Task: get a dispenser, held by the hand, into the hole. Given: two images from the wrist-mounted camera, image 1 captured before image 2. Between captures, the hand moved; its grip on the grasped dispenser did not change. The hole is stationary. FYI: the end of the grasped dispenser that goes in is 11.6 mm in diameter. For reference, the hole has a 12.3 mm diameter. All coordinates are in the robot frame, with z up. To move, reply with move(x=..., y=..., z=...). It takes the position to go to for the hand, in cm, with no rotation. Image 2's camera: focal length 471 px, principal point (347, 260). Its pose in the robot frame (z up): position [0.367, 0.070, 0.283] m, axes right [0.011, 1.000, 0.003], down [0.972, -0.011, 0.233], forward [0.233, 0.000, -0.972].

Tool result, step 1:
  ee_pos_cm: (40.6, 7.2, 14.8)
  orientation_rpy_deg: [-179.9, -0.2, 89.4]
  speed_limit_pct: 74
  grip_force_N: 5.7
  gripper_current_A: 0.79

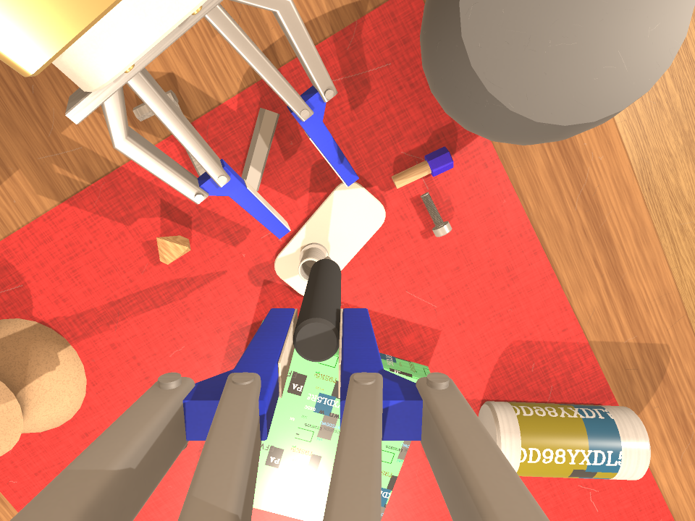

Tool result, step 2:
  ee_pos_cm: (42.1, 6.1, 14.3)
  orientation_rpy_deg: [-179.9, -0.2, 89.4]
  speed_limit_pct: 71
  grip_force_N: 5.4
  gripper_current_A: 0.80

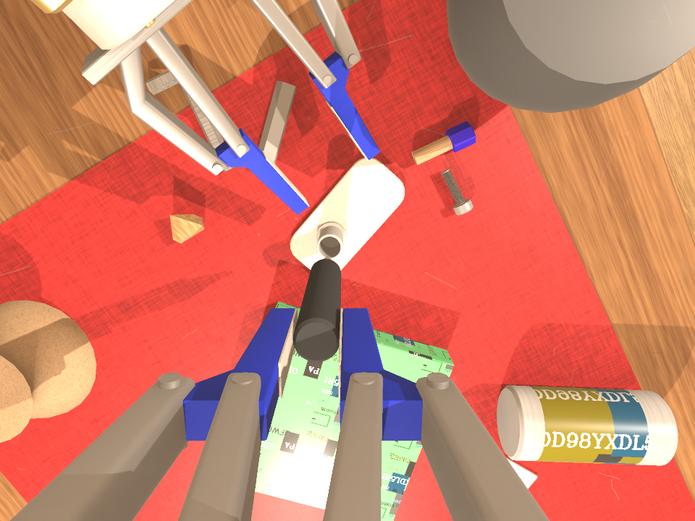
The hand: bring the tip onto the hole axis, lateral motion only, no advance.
move(x=42.1, y=6.1, z=14.3)

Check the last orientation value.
[-179.9, -0.2, 89.4]

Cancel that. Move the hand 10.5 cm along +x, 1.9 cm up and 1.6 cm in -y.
move(x=52.6, y=4.5, z=16.2)

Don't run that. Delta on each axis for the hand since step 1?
(1.5, -1.1, -0.5)
